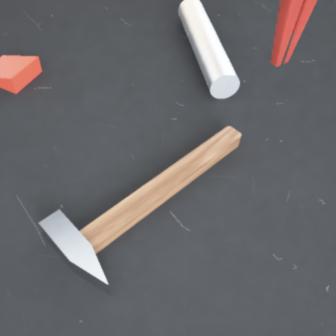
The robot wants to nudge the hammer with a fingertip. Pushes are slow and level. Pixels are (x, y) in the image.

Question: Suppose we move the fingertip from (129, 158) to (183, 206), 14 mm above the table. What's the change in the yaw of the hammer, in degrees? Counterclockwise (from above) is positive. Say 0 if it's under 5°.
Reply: -26
